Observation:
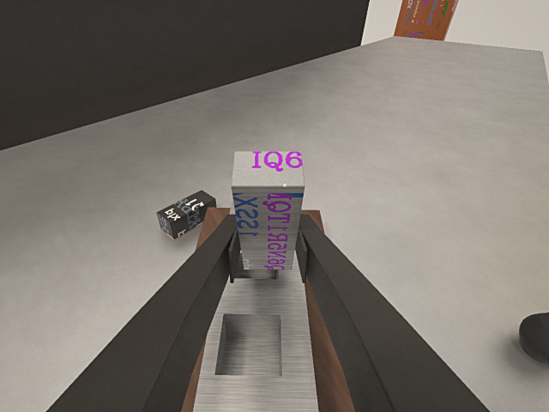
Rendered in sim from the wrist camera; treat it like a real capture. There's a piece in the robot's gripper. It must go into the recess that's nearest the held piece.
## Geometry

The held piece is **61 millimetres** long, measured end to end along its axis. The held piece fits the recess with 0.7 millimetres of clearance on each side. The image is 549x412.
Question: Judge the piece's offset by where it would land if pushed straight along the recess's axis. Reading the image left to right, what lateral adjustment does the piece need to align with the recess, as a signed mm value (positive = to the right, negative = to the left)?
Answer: -6.5 mm

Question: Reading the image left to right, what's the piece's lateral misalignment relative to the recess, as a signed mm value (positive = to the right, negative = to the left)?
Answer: +6.5 mm

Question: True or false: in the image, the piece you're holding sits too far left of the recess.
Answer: False

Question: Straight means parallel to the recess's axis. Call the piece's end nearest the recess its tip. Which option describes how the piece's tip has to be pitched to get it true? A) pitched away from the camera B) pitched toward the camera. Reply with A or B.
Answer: B

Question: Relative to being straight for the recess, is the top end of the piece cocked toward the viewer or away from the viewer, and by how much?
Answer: Toward the viewer, 16°

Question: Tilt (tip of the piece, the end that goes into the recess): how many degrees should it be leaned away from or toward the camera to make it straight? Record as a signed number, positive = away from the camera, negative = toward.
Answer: -16°
